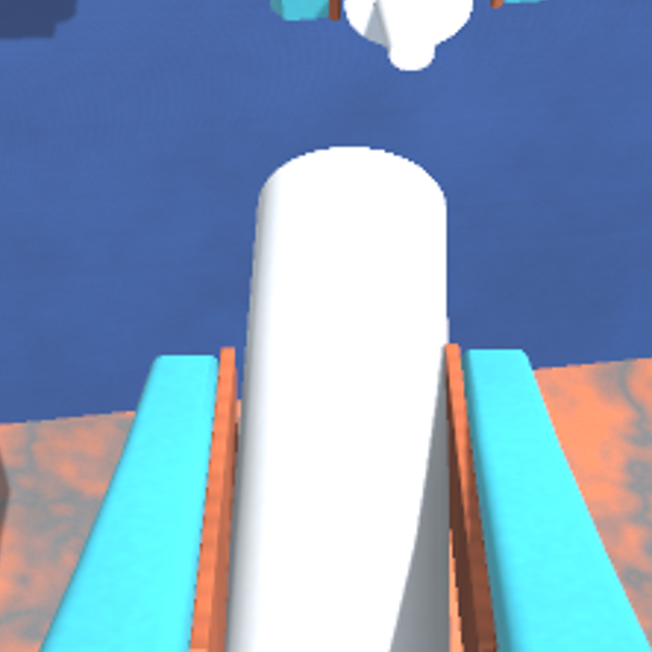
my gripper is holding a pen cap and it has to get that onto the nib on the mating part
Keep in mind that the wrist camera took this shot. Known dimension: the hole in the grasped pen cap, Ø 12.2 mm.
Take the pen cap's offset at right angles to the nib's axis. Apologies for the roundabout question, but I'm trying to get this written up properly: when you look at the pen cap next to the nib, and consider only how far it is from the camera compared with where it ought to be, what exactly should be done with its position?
Move it closer to the camera
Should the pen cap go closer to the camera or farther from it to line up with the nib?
Closer
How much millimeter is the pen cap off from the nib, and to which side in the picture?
5.3 mm to the left
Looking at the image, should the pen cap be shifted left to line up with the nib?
No
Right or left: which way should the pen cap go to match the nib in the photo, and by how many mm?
Right, 5.3 mm
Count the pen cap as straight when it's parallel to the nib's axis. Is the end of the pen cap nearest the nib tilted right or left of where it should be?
right
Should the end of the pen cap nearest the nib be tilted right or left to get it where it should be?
left
